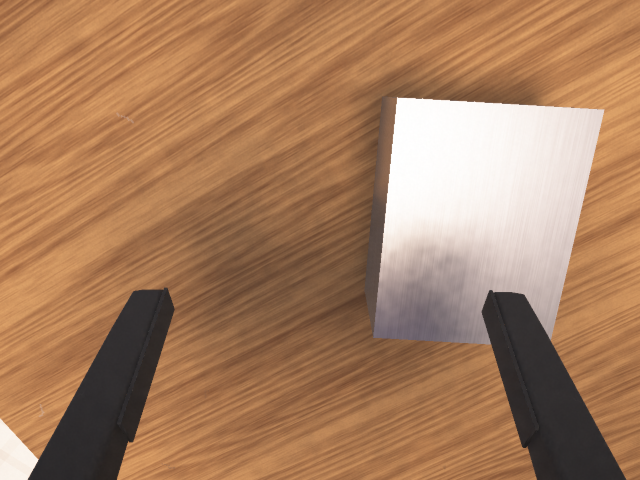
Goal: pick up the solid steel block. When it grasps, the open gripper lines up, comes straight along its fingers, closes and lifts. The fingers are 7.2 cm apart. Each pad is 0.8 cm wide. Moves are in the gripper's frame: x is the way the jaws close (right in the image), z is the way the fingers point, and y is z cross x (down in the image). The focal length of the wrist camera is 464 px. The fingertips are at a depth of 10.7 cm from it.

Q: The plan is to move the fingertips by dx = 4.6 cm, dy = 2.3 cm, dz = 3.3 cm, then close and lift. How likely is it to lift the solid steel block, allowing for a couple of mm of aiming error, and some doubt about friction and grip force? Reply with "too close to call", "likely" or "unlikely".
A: too close to call
